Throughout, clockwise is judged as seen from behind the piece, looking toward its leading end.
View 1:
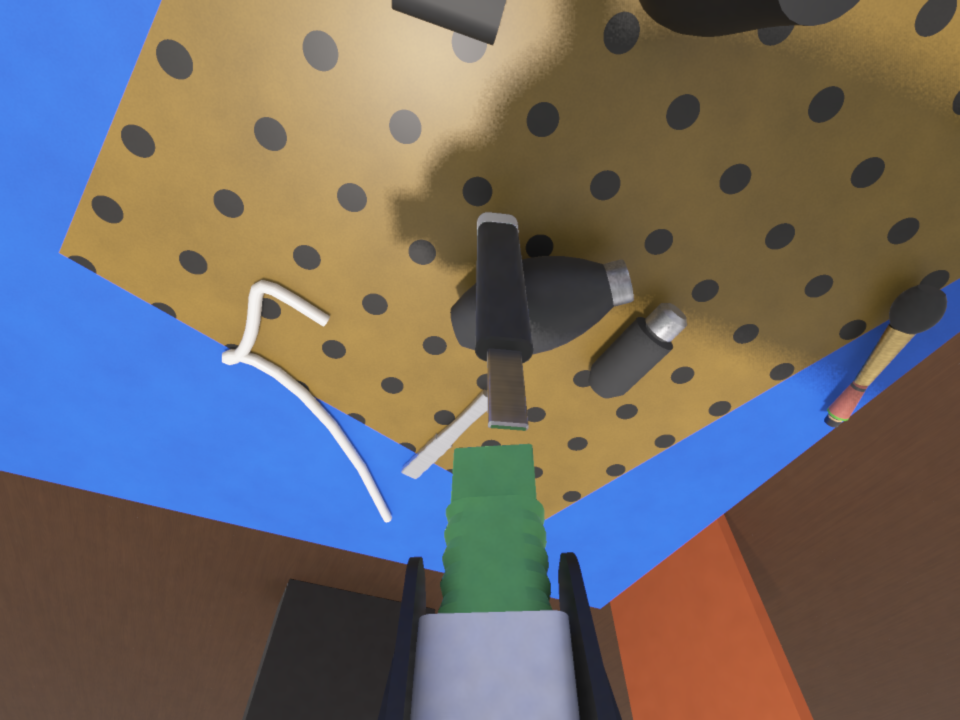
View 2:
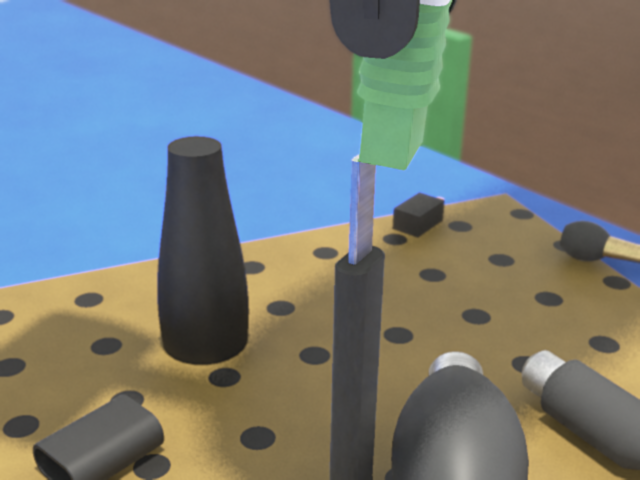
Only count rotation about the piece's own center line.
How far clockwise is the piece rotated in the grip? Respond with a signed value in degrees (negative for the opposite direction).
-5.7
